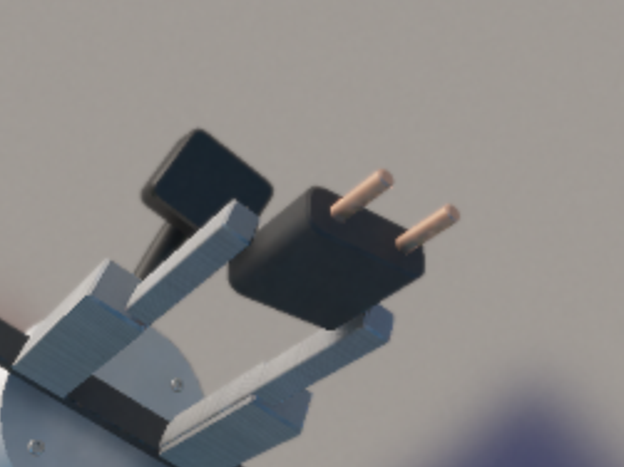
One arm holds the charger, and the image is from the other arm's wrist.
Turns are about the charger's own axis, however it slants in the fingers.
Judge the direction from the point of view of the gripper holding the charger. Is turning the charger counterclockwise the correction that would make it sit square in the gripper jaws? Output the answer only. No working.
yes
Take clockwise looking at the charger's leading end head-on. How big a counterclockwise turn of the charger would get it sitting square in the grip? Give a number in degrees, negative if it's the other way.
-14
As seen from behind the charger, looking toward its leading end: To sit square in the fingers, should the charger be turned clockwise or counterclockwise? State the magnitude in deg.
counterclockwise, 14°
